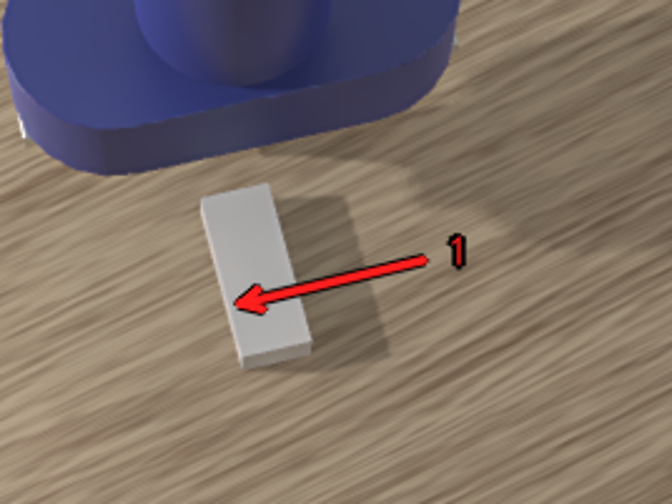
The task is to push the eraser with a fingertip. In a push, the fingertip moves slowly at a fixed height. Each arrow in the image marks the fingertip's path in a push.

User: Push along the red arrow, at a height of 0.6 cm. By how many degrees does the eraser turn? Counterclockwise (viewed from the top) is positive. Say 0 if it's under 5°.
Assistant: -42

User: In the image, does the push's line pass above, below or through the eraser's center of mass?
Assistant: Below it

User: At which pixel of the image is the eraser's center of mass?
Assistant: [255, 276]

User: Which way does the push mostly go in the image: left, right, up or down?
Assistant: left

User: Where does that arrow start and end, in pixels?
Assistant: From [423, 260] to [240, 303]
